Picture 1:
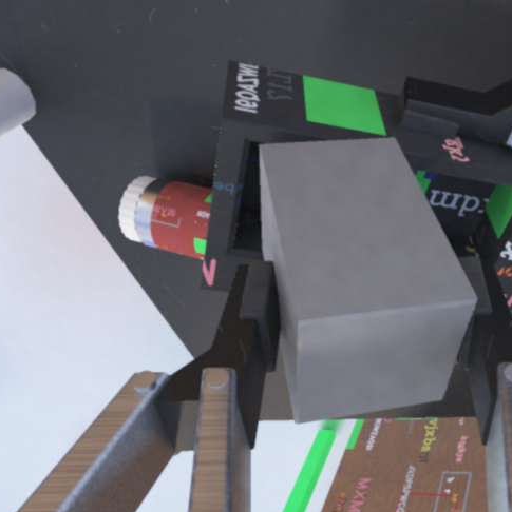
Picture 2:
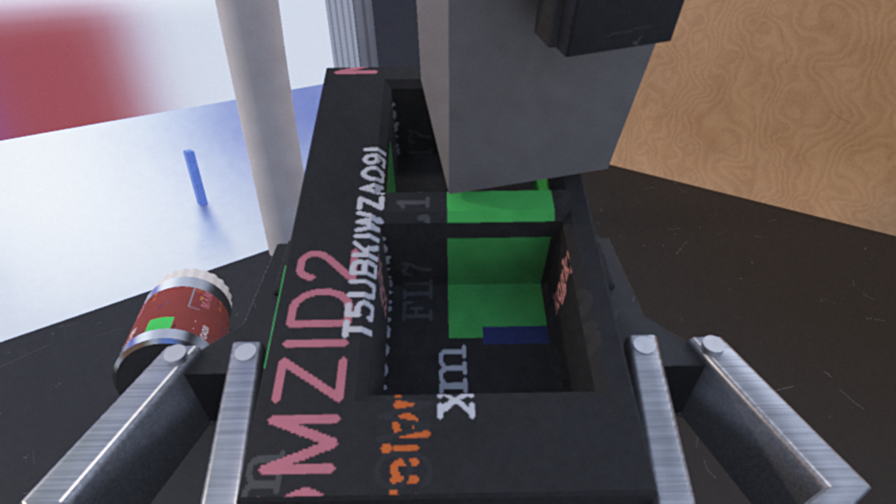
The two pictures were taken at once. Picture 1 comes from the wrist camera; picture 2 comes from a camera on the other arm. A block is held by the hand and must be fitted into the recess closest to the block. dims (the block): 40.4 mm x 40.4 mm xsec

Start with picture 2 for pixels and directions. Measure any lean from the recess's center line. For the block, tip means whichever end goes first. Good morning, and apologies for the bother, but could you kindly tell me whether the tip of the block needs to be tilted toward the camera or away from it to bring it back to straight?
Toward
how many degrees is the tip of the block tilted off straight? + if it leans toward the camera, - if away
-8°
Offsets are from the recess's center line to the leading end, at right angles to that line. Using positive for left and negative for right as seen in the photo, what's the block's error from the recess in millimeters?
-11.3 mm
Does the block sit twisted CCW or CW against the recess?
It sits twisted 10° CCW.
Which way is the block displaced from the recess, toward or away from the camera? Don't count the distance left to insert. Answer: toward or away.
toward
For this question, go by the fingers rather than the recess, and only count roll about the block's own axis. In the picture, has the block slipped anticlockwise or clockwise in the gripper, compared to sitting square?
clockwise
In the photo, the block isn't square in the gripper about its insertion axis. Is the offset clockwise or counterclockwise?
Clockwise
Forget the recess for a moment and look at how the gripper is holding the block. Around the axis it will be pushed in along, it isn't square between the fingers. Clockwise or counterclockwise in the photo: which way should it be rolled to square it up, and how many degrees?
counterclockwise, 7 degrees
